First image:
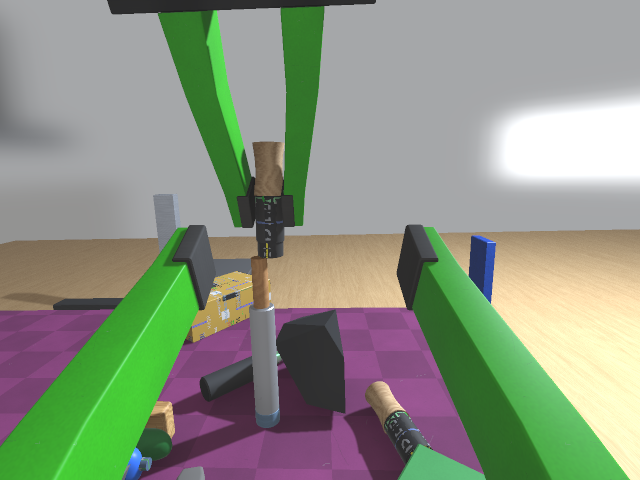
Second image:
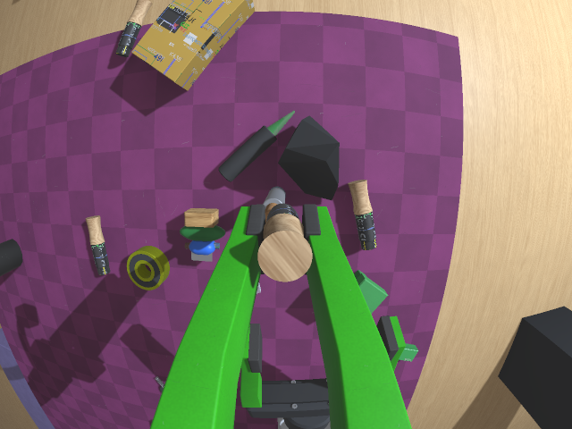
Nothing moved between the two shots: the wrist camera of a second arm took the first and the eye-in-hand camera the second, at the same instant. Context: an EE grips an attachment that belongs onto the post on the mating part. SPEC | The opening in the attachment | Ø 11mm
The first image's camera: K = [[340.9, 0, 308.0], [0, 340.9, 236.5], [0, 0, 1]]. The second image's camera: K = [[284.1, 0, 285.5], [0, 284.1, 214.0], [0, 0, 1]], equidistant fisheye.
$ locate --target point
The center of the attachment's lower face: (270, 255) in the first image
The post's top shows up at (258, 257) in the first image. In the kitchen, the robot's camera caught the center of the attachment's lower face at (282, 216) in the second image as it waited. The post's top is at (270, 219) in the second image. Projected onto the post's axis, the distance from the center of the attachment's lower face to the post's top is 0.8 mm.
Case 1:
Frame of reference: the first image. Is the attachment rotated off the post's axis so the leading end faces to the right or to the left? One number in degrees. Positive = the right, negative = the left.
-2
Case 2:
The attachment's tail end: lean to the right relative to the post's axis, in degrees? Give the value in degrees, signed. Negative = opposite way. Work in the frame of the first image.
2
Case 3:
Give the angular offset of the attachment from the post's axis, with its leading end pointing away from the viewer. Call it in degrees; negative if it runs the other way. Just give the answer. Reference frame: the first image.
0
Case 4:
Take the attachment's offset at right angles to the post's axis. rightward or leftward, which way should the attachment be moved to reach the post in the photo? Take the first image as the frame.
leftward
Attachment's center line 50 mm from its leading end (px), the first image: (269, 175)
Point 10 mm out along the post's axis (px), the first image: (257, 242)
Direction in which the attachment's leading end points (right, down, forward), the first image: [0.00, 0.98, 0.19]
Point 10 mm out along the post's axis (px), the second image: (269, 223)
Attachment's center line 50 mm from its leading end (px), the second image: (284, 241)
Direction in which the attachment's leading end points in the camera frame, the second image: [-0.02, -0.20, 0.98]
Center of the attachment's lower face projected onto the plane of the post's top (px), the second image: (282, 216)
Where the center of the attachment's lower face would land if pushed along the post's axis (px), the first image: (270, 256)
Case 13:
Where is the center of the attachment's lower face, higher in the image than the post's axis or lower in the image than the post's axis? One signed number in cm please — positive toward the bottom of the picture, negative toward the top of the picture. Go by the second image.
-0.19
